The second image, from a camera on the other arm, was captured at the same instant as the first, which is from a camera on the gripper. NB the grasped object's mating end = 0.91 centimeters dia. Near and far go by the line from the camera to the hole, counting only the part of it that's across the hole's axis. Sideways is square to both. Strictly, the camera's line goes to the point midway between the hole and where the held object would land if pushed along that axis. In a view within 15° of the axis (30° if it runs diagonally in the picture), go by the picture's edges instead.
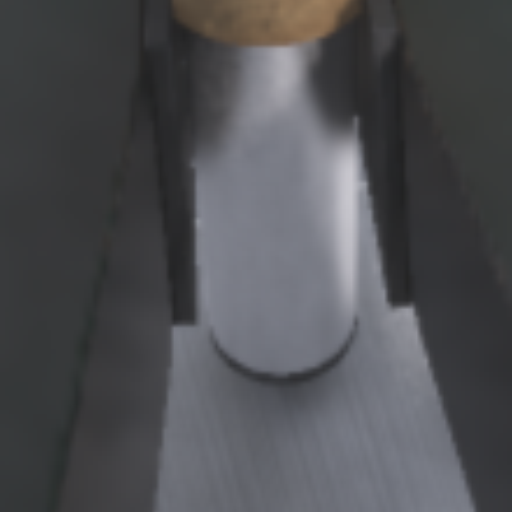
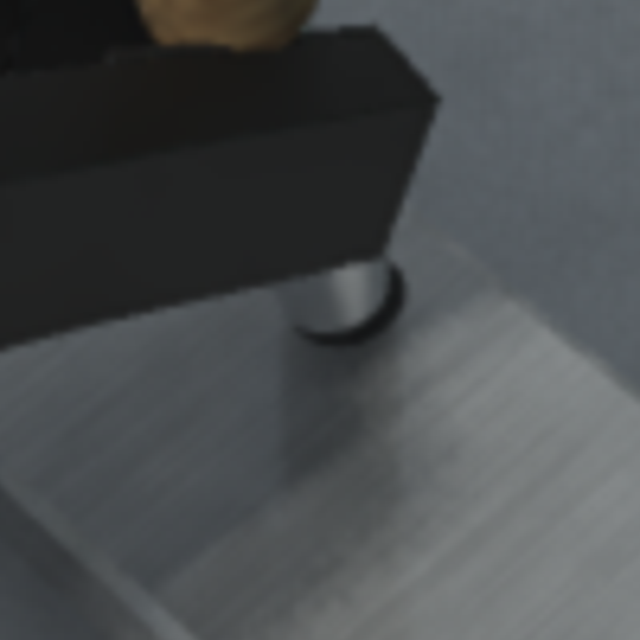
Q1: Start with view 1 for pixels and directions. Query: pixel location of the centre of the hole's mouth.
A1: (283, 320)
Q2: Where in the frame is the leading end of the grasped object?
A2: (282, 310)
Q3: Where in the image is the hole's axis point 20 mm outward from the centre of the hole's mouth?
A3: (270, 138)
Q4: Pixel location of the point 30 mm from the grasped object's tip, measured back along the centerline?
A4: (268, 10)
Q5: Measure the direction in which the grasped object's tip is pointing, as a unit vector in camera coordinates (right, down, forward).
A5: [-0.09, 0.55, 0.83]
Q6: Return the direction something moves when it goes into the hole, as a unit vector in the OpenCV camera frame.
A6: [-0.07, 0.55, 0.83]
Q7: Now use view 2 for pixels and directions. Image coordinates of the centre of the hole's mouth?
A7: (347, 298)
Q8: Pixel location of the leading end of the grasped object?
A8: (331, 284)
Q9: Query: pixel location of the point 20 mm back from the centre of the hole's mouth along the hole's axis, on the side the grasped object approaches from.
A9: (293, 141)
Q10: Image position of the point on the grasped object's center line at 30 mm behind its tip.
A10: (247, 40)
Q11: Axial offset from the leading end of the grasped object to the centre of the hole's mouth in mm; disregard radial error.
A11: 2.6 mm
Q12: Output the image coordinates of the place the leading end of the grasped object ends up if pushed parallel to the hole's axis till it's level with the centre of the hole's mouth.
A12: (337, 303)
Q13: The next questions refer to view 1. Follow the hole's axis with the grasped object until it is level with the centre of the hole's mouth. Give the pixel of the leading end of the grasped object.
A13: (284, 332)
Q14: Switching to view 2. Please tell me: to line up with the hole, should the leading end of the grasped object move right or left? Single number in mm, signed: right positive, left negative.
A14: 0.8
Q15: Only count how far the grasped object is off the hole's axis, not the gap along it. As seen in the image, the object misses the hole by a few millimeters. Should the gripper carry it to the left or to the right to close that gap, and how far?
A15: To the right, 0.8 mm
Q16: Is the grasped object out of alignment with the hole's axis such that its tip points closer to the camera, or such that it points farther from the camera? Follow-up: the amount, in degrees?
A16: Farther, 1°
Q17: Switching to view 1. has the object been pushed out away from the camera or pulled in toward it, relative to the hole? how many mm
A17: pulled in toward the camera, 0.8 mm
